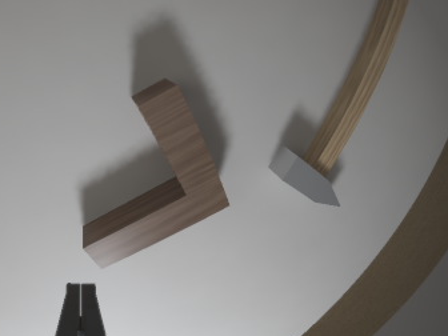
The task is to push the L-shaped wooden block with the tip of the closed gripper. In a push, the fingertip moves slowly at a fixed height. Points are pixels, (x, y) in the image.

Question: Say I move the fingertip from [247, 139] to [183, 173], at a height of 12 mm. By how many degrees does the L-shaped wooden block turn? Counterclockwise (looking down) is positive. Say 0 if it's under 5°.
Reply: 0
